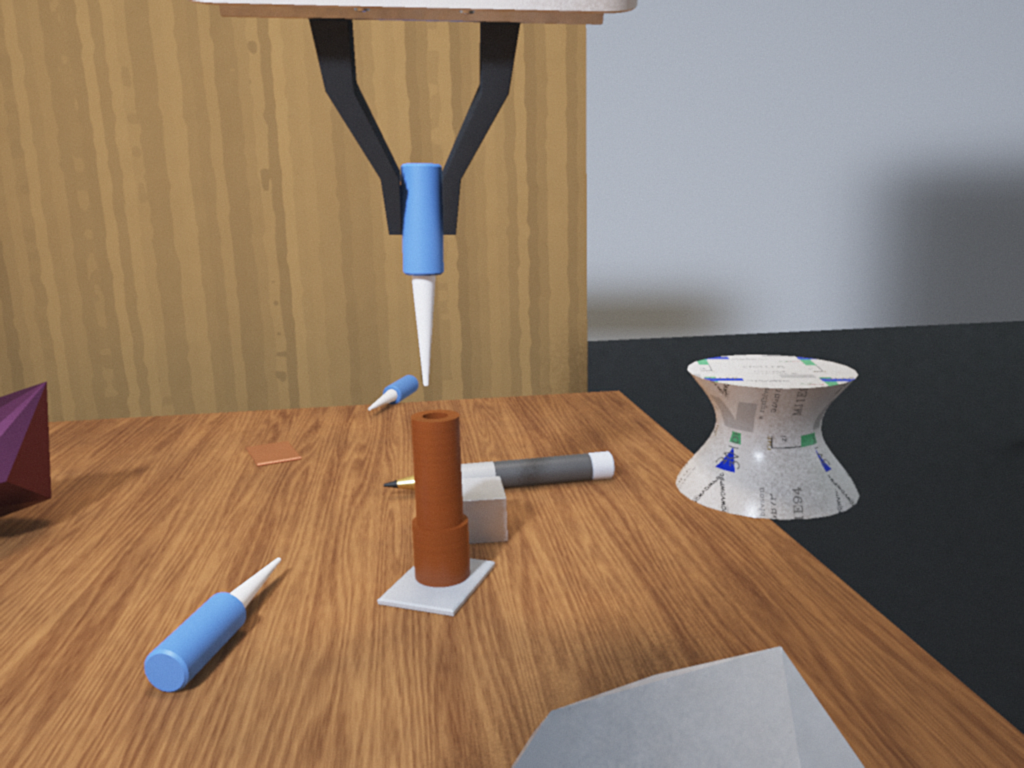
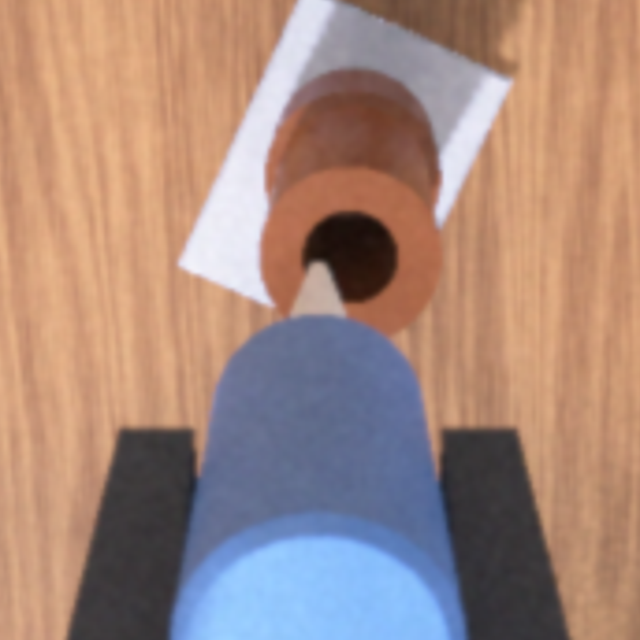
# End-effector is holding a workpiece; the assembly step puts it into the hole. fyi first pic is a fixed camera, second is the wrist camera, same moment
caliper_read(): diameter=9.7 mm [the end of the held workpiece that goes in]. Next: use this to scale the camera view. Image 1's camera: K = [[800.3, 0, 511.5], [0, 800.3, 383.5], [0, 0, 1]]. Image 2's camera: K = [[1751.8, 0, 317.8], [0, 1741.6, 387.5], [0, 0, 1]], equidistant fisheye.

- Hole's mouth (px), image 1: (435, 415)
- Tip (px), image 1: (426, 384)
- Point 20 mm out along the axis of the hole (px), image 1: (433, 369)
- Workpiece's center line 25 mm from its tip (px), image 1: (424, 325)
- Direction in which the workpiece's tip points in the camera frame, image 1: [0.00, 0.98, 0.22]
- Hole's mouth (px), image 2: (350, 257)
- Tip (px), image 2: (318, 271)
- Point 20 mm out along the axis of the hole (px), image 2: (348, 303)
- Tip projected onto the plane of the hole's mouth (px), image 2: (321, 243)
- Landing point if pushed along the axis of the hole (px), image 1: (427, 415)

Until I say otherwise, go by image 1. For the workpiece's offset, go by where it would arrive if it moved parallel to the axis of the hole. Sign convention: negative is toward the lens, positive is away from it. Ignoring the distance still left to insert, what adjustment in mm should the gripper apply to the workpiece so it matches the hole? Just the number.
-1.7

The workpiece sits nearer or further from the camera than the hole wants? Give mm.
Further, 1.7 mm.

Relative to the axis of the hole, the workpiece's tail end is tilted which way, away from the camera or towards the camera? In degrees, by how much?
0°

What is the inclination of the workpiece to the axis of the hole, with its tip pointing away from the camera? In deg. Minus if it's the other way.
0

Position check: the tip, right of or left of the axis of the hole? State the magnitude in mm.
3.1 mm left

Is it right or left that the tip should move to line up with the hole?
Right

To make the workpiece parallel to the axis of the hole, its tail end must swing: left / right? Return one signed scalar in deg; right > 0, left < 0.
-1
